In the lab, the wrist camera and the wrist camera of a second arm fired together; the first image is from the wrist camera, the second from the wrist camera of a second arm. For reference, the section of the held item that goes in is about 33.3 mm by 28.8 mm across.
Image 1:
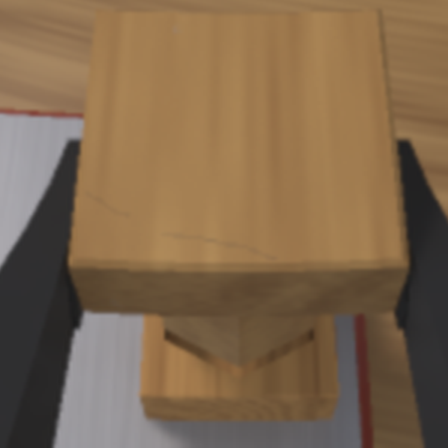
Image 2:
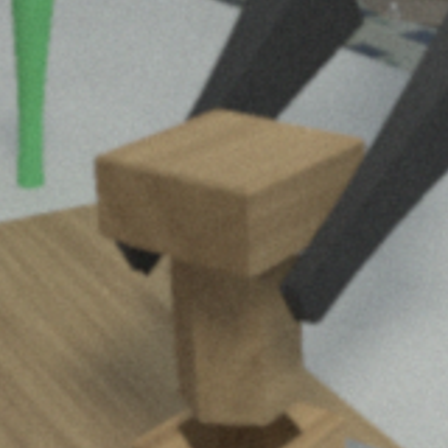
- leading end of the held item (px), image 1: [238, 292]
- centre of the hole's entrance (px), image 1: [239, 303]
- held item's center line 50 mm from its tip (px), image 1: [238, 184]
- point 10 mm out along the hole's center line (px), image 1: [239, 286]
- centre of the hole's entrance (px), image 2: [239, 430]
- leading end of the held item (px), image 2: [240, 395]
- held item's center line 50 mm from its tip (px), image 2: [232, 217]
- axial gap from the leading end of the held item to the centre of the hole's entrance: 10 mm
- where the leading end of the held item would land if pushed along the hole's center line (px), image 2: [242, 428]
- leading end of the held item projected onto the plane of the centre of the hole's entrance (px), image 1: [238, 308]
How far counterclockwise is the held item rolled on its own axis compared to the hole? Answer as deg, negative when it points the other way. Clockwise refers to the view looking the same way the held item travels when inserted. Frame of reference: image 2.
0.0
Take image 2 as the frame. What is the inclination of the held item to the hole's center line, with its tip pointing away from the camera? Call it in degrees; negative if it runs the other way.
0.0
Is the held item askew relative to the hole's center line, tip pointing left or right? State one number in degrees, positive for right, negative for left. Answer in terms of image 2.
0.0
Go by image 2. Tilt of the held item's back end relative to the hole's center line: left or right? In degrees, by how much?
0.0°
